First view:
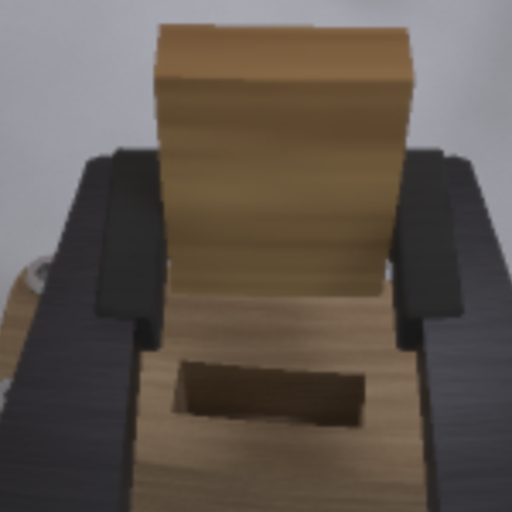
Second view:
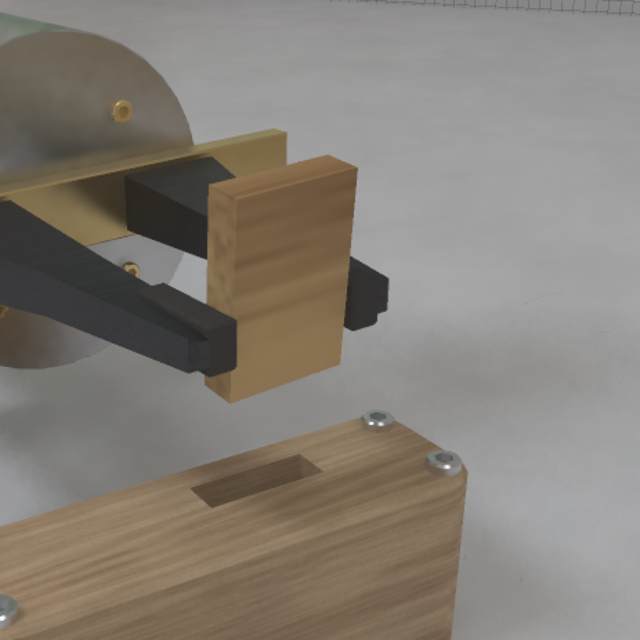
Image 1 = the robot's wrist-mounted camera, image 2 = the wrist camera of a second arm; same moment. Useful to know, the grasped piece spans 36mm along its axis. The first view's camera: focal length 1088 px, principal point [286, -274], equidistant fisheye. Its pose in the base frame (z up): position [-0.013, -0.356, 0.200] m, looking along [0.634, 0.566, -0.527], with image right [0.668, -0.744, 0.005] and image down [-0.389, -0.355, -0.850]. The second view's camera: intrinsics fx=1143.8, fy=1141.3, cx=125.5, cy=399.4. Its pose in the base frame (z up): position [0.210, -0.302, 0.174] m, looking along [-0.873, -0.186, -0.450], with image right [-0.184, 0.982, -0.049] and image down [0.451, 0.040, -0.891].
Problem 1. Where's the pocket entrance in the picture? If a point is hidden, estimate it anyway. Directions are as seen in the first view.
[269, 395]
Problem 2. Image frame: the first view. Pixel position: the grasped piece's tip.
[277, 270]
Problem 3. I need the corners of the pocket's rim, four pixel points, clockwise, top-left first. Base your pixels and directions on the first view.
[179, 360], [365, 374], [363, 428], [171, 413]
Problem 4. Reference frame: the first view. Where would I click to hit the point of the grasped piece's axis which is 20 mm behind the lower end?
[280, 160]
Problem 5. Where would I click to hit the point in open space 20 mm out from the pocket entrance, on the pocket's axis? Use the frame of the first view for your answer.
[268, 329]
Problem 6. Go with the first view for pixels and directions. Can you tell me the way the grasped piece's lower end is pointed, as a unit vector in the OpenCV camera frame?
[-0.02, 0.89, 0.45]
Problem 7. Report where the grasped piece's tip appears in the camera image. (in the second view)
[273, 374]
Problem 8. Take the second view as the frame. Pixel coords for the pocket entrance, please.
[257, 479]
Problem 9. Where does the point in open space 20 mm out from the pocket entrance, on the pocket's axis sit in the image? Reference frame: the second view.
[257, 382]
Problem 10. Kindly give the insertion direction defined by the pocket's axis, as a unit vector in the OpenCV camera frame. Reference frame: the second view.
[0.05, 0.89, 0.45]
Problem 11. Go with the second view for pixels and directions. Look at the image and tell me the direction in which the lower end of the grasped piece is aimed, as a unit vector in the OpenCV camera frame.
[0.02, 0.85, 0.52]
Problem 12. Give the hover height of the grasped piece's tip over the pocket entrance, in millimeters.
24.0 mm
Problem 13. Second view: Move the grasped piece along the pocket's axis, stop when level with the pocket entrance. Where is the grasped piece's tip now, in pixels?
[272, 494]
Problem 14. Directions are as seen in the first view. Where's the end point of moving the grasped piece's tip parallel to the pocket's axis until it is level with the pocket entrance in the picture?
[277, 357]
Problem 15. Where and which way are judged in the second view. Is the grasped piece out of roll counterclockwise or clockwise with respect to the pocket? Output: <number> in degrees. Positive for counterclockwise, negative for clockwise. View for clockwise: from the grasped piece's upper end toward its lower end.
5
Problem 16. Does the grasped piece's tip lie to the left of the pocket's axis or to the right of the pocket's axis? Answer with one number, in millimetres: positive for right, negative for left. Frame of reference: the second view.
2.7
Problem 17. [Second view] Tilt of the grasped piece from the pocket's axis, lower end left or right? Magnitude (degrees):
Left, 2°
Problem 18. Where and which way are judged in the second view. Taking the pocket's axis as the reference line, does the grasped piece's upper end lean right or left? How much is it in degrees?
Right, 2°
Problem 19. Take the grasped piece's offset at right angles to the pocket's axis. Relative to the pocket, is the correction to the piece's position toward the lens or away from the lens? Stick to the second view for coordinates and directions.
Away from the lens
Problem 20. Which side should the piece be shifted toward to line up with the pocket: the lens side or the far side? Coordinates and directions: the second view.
the far side
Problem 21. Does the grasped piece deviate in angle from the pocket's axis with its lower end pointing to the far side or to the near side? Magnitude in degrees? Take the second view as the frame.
Far side, 5°
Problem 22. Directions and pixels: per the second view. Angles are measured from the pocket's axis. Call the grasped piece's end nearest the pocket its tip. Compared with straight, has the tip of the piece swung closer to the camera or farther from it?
farther
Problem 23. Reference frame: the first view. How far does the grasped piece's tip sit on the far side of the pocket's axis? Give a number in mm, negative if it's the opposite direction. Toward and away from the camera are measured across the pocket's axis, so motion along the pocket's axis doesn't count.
5.7
